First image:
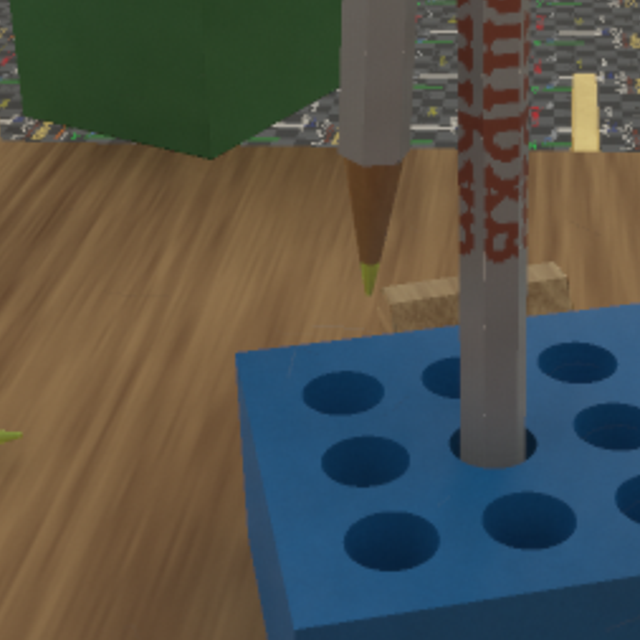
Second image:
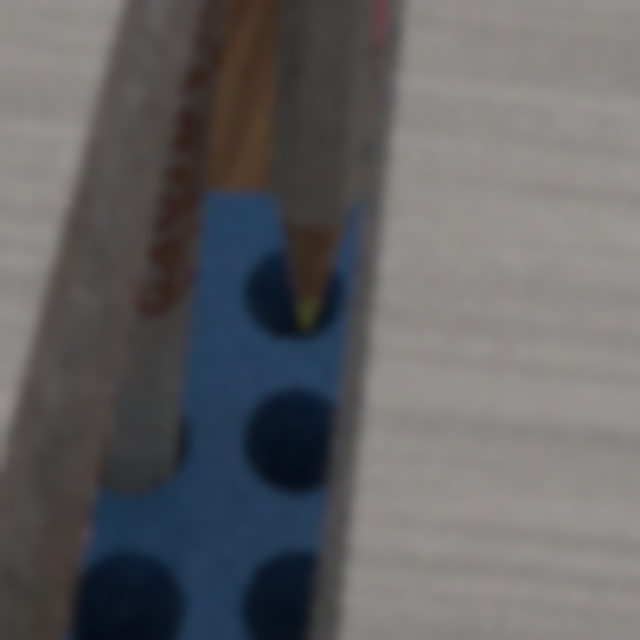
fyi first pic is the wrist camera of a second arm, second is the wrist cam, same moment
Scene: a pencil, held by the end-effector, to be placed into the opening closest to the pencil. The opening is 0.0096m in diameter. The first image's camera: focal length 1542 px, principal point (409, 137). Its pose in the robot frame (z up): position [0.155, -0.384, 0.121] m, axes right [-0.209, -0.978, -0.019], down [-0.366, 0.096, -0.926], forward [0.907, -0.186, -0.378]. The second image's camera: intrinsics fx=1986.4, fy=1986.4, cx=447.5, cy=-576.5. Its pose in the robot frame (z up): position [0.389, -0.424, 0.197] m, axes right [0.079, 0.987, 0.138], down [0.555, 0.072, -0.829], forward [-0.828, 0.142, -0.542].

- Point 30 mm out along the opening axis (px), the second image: (333, 232)
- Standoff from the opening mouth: 19.2 mm
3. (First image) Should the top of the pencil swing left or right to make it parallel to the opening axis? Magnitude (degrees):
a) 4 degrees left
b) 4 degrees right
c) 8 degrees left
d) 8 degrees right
a
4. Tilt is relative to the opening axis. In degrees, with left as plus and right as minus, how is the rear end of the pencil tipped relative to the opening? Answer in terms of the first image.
-4°
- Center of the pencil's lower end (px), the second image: (306, 325)
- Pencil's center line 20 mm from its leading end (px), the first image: (375, 116)
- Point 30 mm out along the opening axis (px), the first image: (356, 205)
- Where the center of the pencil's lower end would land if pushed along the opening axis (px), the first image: (373, 453)
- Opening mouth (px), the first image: (365, 460)
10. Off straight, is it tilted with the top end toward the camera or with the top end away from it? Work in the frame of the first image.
Top toward
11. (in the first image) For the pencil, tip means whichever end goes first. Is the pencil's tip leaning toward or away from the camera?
It's leaning away from the camera.
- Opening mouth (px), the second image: (296, 440)
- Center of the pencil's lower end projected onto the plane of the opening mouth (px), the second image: (284, 453)
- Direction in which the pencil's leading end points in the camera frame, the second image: [-0.08, 0.86, 0.50]
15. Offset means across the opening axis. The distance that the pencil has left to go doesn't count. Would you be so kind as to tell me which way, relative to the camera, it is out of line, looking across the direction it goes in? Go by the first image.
Away from the camera
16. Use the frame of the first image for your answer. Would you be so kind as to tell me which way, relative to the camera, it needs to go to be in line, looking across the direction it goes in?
Toward the camera
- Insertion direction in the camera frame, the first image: [0.02, 0.93, 0.38]
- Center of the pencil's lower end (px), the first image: (368, 294)
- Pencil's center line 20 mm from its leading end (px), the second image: (317, 160)
